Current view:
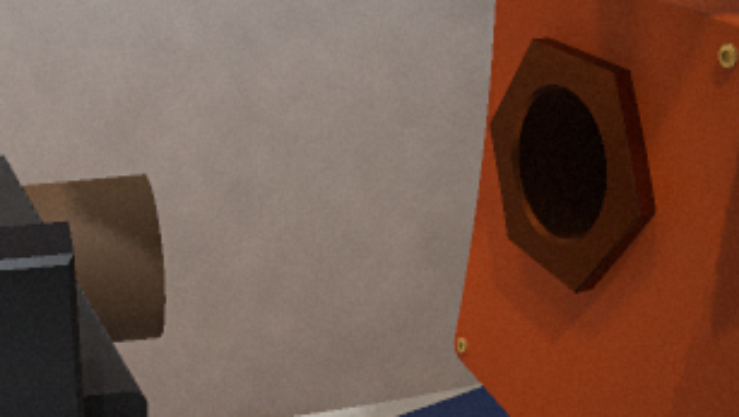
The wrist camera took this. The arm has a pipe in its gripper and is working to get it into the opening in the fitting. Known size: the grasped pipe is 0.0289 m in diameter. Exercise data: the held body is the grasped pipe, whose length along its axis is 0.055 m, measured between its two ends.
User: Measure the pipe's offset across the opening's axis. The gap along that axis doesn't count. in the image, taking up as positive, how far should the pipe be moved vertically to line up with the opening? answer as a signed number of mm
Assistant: +5.4 mm
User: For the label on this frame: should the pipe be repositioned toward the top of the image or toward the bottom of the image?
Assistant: Top
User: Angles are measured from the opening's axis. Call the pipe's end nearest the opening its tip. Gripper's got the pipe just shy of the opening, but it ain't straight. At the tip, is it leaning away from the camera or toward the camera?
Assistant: Toward
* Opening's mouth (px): (556, 165)
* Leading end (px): (151, 255)
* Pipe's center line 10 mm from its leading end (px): (94, 261)
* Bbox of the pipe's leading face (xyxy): [139, 174, 165, 337]
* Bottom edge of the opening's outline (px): (566, 239)
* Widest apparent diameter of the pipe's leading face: 164 px
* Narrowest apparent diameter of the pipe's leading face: 21 px
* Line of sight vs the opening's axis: 52°
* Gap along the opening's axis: 88.0 mm
